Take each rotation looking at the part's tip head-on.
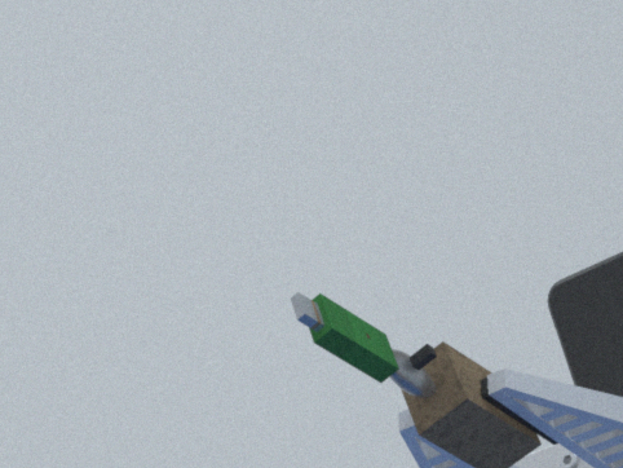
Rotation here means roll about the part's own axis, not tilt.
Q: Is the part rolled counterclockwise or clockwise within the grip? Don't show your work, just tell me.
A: counterclockwise
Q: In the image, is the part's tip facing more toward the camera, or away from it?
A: toward
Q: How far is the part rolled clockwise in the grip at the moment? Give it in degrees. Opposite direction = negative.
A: -17
